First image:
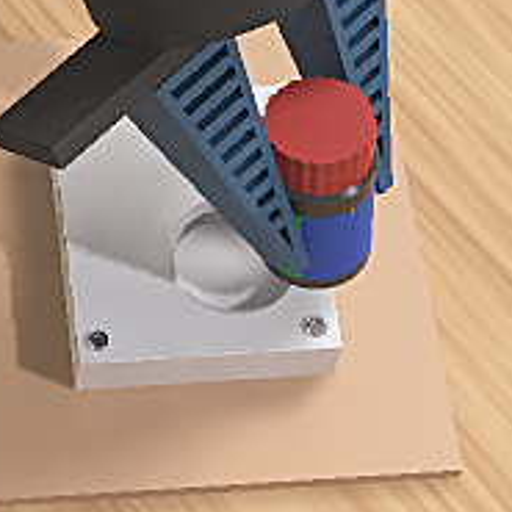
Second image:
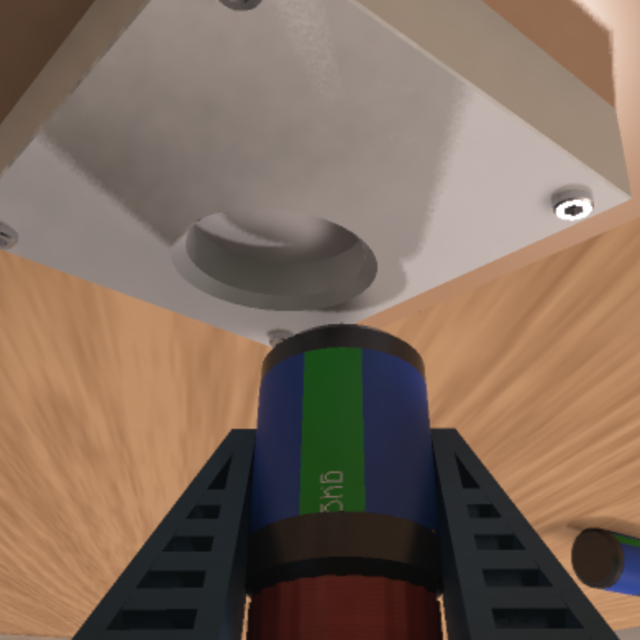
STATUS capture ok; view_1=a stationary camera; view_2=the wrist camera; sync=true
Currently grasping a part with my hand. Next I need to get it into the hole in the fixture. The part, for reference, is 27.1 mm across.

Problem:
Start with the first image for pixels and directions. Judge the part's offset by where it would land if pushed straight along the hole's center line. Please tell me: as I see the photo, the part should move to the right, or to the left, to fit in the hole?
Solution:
To the left
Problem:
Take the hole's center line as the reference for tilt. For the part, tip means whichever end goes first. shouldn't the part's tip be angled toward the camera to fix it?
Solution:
no
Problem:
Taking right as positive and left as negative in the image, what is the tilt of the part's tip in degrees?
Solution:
8°
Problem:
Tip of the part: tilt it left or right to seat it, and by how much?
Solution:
Left by 8°
